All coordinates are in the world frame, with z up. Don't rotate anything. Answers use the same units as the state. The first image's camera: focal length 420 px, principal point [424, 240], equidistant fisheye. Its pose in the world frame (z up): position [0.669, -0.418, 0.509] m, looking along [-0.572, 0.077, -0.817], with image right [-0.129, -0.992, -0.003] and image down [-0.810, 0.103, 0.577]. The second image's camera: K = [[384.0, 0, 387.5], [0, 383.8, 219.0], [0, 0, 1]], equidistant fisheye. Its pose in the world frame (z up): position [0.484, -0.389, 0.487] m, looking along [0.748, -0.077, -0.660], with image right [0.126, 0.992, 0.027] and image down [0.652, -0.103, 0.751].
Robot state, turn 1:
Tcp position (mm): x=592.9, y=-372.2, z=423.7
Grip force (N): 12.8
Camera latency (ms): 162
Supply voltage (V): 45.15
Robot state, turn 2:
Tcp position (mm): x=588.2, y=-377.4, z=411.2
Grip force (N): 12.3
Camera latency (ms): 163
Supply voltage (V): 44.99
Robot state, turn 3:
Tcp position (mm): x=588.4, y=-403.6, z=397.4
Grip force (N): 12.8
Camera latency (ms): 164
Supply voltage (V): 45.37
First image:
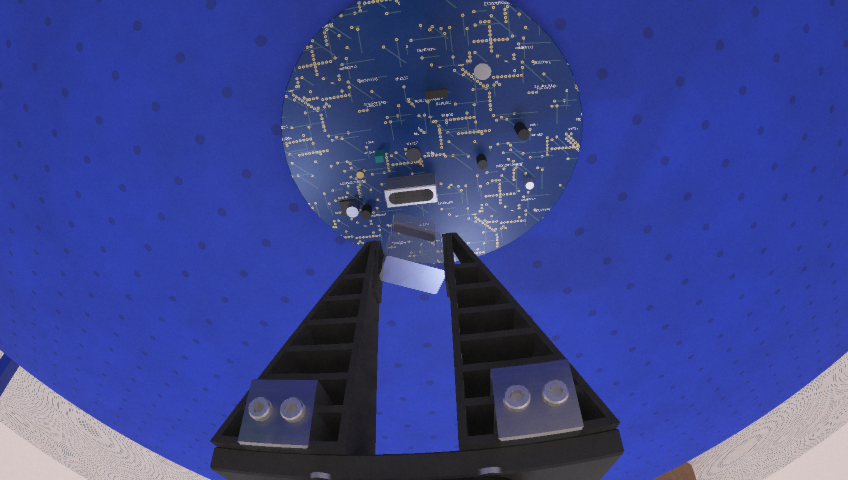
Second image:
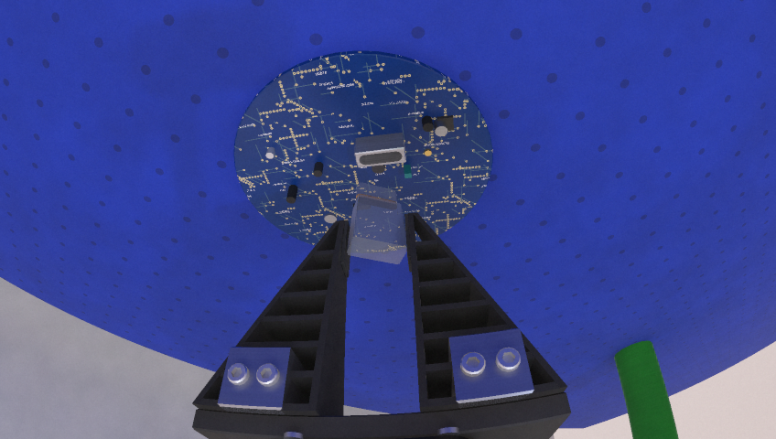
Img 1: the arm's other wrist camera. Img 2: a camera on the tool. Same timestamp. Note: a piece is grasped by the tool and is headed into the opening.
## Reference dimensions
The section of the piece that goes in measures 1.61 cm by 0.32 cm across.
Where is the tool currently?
x=588.4, y=-403.6, z=397.4
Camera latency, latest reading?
164 ms
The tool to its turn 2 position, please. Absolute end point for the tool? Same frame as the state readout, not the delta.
x=588.2, y=-377.4, z=411.2
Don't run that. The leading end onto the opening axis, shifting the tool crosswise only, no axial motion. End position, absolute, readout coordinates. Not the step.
x=588.3, y=-401.8, z=397.4
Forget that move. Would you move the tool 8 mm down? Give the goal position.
x=588.4, y=-403.6, z=389.4
